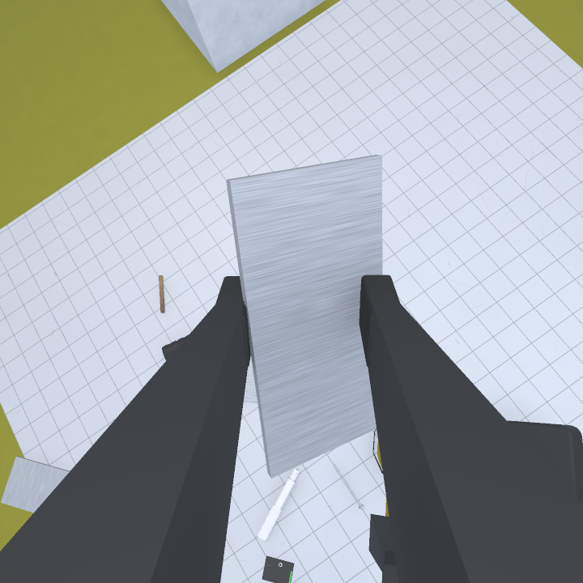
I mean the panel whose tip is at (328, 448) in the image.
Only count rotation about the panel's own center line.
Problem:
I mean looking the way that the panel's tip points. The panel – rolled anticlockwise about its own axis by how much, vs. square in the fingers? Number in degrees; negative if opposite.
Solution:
+30
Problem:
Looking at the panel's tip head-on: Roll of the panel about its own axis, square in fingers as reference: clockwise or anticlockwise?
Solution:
Clockwise
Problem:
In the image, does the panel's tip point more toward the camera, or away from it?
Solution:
Away
